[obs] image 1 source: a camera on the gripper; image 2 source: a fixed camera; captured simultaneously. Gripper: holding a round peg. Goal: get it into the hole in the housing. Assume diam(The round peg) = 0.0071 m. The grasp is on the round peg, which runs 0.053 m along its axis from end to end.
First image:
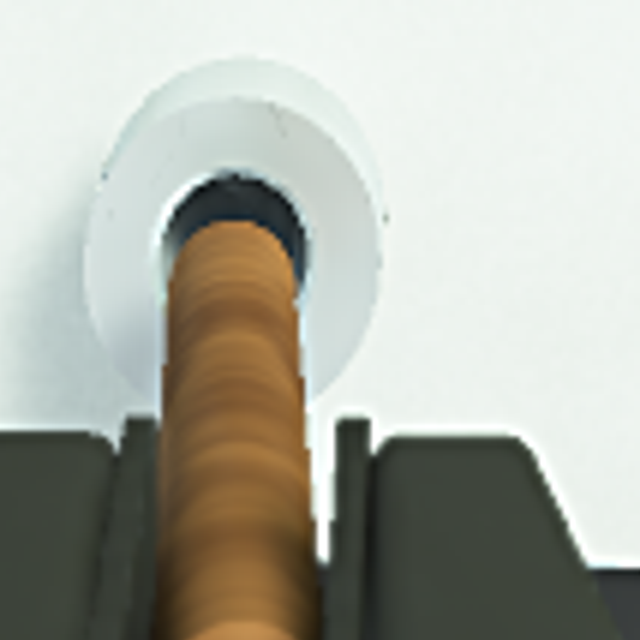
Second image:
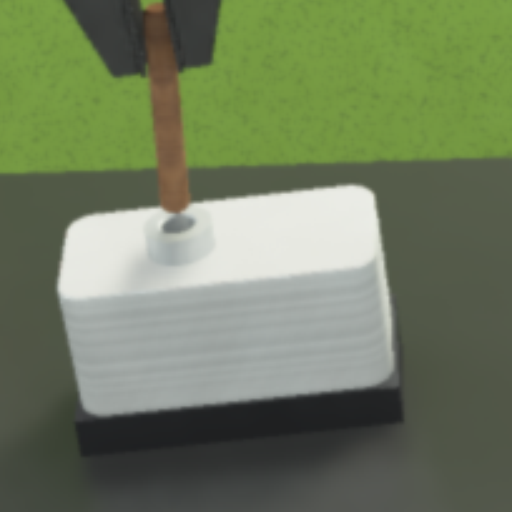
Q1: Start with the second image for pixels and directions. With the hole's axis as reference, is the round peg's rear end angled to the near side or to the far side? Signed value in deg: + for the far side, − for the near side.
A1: +3
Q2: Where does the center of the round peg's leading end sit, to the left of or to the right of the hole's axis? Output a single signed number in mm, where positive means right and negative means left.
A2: 0
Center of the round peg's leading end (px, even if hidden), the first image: (231, 288)
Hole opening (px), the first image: (232, 260)
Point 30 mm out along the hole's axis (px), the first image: (186, 512)
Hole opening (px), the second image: (177, 223)
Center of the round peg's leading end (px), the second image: (175, 208)
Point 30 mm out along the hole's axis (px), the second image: (157, 116)
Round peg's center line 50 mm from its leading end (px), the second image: (158, 19)
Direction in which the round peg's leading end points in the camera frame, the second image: [0.06, 0.91, 0.41]
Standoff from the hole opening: 4 mm
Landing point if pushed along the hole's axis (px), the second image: (178, 223)
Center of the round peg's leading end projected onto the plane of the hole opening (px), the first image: (236, 259)
